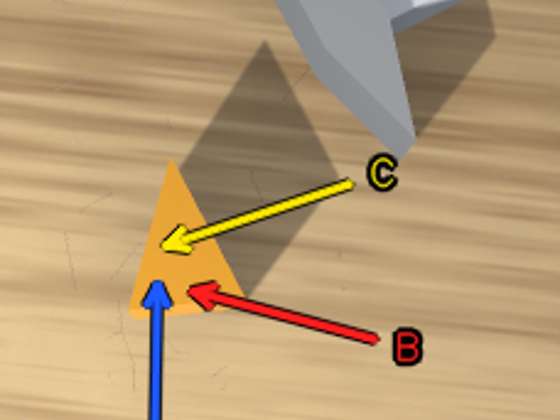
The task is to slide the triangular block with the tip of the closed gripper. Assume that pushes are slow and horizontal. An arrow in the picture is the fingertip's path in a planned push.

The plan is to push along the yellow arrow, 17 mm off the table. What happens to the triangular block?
It slides, and turns counterclockwise by about 45° (seen from above).
